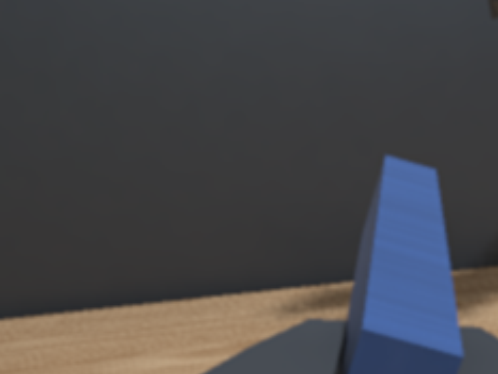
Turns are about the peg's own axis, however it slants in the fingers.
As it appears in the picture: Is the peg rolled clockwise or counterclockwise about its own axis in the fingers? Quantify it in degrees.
14° clockwise
